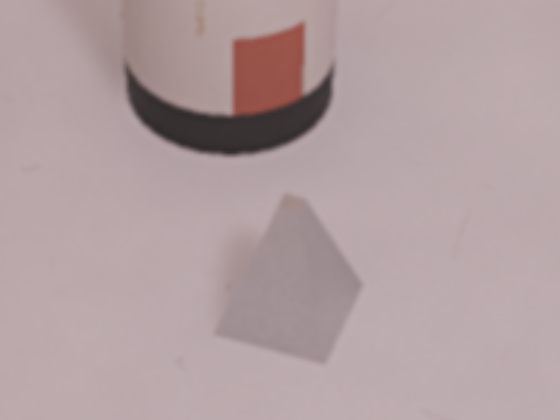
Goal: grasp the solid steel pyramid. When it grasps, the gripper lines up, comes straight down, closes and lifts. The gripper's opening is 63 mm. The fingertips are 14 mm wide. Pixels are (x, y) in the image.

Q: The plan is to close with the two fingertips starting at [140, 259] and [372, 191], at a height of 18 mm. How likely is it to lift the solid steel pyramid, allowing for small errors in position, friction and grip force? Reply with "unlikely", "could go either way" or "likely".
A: unlikely
